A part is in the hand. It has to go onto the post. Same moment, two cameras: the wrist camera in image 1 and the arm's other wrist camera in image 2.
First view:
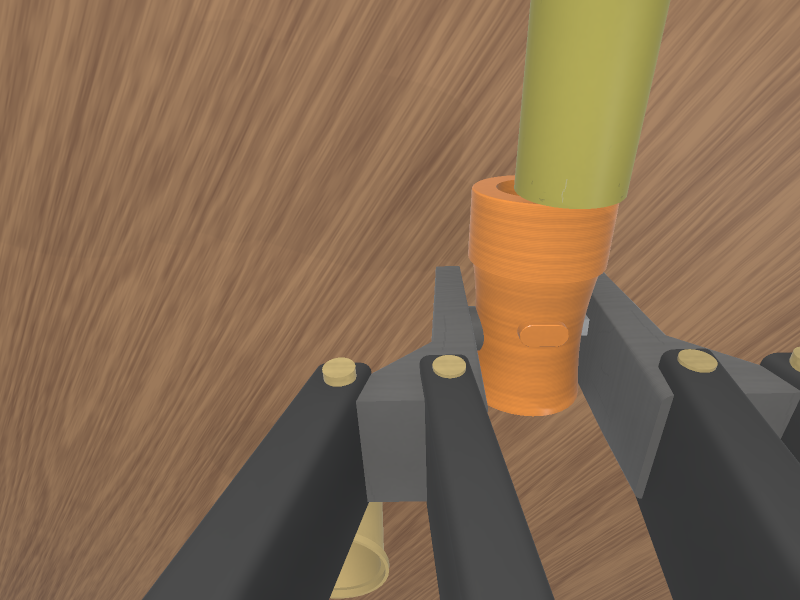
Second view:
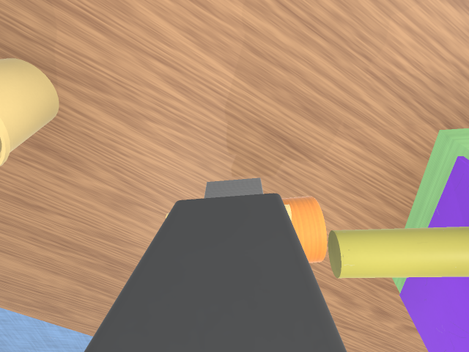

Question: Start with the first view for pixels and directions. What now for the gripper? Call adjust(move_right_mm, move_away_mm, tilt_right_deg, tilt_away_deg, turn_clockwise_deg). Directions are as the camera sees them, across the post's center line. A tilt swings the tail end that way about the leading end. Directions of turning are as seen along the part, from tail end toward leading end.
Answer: adjust(3.8, -11.5, 0, 7, 0)
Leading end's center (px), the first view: (543, 187)
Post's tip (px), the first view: (569, 189)
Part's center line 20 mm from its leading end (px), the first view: (530, 294)
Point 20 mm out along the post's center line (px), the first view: (551, 305)
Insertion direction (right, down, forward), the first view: [-0.04, -0.84, -0.54]
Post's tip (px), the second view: (334, 253)
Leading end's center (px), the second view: (314, 228)
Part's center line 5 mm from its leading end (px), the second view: (301, 229)
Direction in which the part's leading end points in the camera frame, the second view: [1.00, -0.09, 0.02]
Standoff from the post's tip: 4.0 mm
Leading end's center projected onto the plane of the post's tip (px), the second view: (325, 227)
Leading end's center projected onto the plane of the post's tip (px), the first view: (546, 164)
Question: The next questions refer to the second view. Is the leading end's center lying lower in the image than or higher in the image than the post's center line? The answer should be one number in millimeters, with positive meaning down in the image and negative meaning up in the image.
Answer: -9.0
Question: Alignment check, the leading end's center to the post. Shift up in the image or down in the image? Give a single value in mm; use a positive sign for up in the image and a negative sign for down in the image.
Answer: -9.0
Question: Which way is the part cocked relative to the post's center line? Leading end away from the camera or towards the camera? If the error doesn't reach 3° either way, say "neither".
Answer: Away
